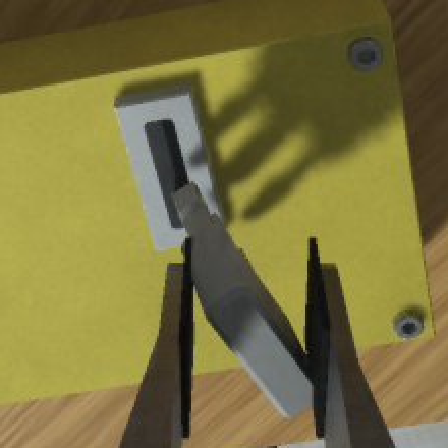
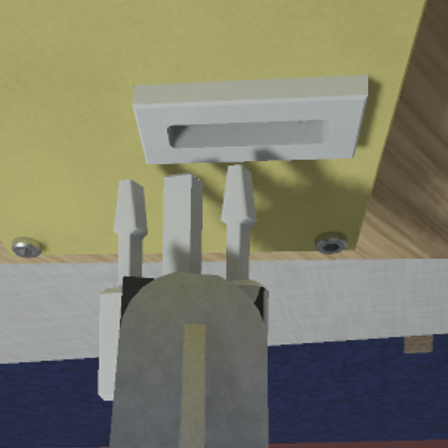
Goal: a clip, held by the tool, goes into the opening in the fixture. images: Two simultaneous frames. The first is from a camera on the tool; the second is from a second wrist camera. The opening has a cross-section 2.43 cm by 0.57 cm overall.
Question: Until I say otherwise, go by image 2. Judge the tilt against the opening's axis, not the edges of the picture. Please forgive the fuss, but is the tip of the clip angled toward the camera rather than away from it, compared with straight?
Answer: Yes
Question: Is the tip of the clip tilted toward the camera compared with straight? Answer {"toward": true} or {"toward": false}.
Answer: {"toward": true}
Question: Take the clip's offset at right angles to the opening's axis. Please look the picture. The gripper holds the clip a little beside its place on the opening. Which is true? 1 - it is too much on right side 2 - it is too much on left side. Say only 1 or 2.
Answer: 2
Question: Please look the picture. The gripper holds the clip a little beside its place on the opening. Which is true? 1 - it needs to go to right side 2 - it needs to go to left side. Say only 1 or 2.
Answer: 1
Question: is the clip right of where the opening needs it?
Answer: no
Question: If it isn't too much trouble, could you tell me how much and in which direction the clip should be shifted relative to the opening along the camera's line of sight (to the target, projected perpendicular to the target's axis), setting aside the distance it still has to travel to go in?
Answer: 6.0 mm toward the camera
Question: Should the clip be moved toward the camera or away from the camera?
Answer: toward the camera
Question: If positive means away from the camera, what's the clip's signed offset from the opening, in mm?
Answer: +6.0 mm
